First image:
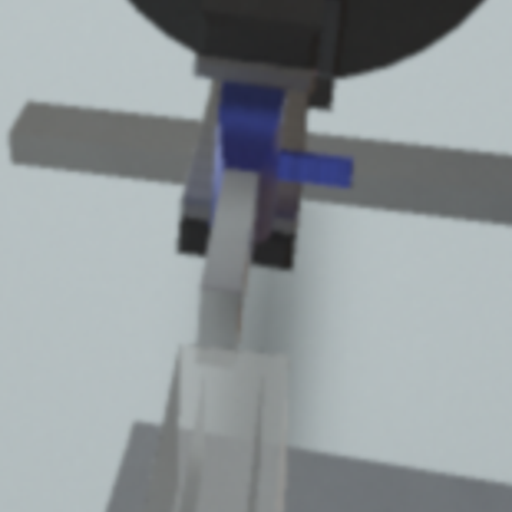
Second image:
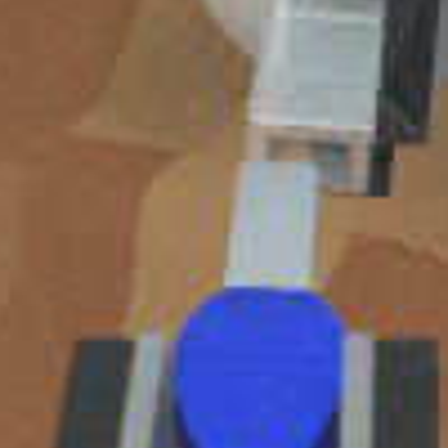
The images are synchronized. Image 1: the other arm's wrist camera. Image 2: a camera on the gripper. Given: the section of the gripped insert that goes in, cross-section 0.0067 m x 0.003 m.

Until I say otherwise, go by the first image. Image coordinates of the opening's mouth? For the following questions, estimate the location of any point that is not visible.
[233, 414]
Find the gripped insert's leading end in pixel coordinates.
[217, 328]
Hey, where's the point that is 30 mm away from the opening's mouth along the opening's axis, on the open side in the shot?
[265, 181]
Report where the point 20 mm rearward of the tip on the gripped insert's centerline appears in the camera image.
[241, 190]
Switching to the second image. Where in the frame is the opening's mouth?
[308, 157]
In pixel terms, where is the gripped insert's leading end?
[279, 177]
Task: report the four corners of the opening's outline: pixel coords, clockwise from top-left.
[266, 135], [352, 143], [349, 179], [265, 172]
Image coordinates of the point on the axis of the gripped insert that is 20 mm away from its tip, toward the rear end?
[265, 326]
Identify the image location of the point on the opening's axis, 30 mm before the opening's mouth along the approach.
[278, 380]
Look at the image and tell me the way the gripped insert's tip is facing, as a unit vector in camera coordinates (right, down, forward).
[0.00, -0.61, 0.79]
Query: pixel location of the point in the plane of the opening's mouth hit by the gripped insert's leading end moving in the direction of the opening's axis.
[285, 138]
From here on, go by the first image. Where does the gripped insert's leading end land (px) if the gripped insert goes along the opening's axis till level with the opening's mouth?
[207, 385]
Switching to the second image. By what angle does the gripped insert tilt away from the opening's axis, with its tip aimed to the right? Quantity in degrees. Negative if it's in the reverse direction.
-2
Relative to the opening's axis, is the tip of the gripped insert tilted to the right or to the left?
left
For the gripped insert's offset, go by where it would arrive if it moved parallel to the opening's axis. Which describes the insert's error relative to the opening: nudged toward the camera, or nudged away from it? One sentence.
It's nudged toward the camera.
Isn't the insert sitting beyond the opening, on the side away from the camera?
No
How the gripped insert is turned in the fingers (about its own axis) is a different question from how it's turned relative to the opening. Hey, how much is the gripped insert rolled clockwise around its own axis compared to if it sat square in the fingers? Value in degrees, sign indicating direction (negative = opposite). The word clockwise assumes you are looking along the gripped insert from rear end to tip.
2
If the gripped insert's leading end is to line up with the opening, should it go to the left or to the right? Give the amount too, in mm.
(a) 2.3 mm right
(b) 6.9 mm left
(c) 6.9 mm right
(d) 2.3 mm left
a
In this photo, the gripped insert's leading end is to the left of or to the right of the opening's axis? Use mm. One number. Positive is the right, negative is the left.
-2.3
